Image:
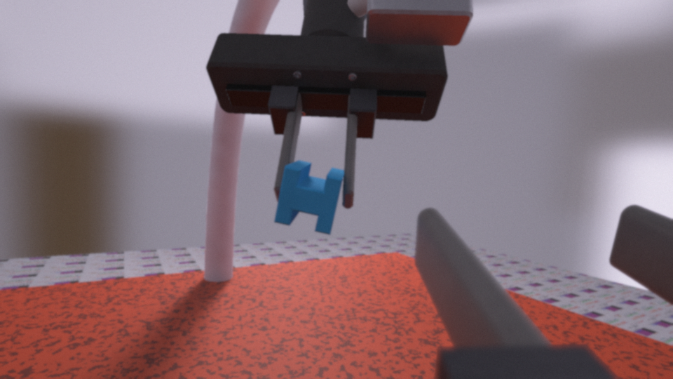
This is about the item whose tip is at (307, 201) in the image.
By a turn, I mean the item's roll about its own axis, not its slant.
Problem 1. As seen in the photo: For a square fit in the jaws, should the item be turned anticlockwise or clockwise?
anticlockwise
